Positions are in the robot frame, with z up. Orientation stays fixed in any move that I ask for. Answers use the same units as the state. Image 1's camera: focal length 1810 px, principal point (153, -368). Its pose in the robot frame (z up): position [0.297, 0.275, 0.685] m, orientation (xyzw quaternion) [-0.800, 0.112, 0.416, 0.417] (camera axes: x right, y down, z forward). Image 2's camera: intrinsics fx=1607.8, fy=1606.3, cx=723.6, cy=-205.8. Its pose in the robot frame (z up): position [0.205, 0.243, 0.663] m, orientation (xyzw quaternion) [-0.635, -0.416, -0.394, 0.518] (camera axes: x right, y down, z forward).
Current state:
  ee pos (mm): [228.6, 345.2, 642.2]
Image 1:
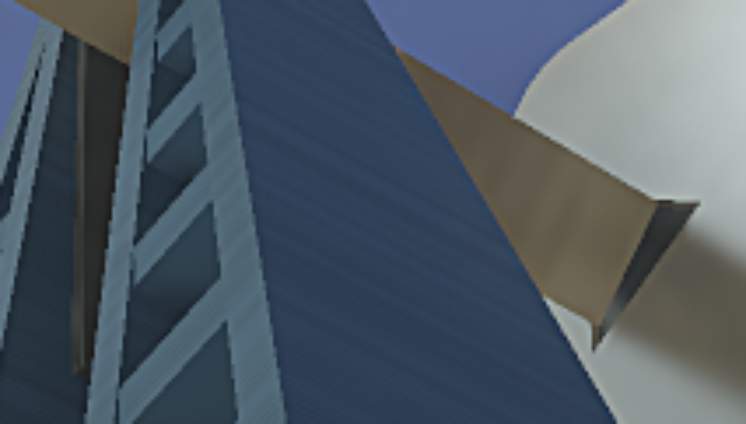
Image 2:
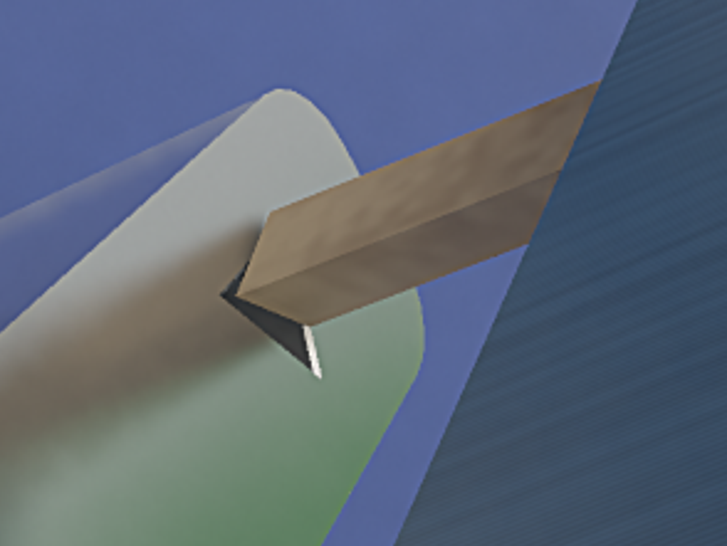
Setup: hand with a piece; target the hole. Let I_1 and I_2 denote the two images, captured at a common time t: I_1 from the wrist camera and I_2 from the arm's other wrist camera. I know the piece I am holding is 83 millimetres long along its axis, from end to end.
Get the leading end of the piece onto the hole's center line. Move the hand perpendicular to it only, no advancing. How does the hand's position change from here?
[1.2, -0.2, 0.1]

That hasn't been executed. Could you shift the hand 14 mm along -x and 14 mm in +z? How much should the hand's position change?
[-14.0, 0.0, 14.0]
